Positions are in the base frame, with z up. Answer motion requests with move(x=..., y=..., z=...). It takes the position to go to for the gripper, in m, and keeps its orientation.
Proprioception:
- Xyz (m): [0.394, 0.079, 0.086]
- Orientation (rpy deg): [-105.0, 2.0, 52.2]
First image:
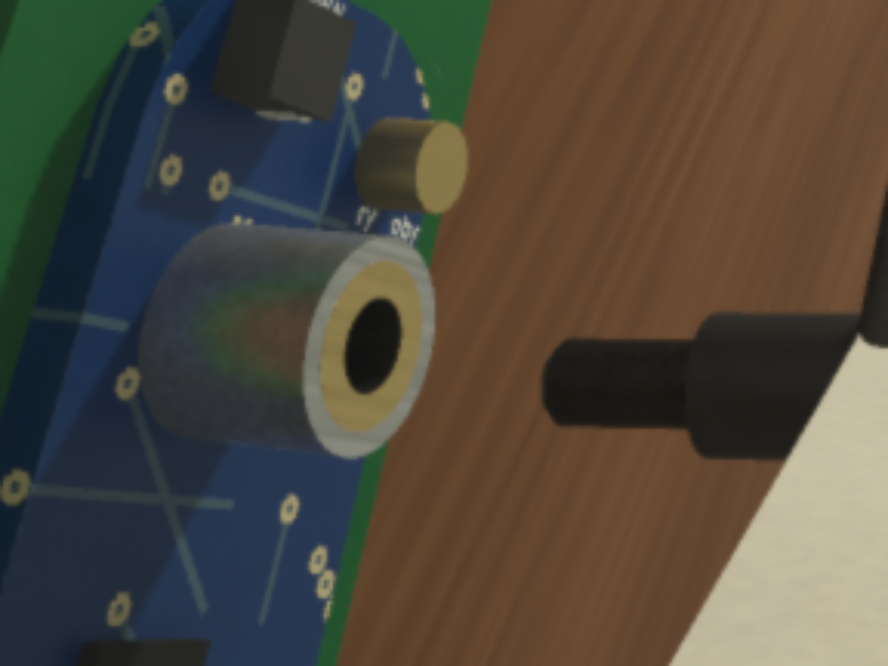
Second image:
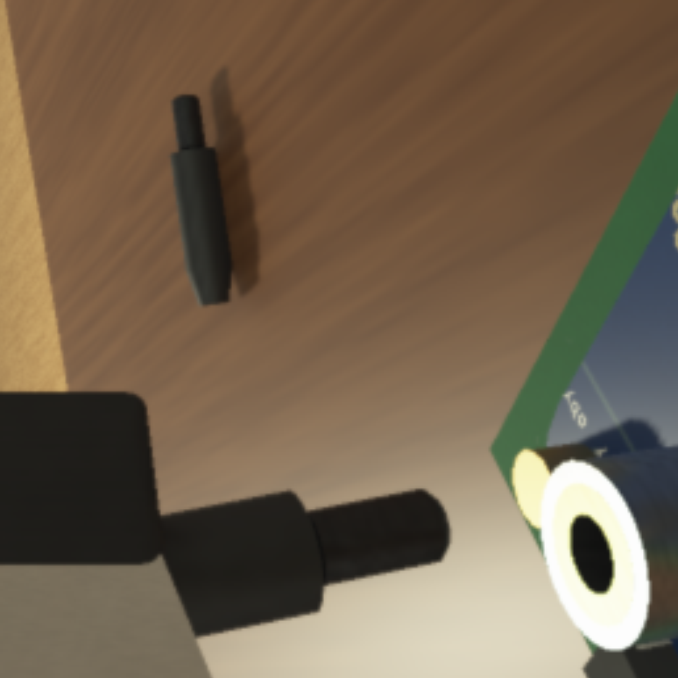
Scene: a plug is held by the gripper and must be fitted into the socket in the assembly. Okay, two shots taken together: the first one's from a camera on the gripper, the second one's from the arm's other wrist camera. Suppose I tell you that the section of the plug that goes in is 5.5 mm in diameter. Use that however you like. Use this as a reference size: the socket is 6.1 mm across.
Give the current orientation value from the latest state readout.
[-105.0, 2.0, 52.2]
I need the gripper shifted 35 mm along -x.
move(x=0.359, y=0.079, z=0.086)
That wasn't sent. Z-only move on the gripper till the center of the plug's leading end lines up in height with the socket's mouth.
move(x=0.394, y=0.079, z=0.075)
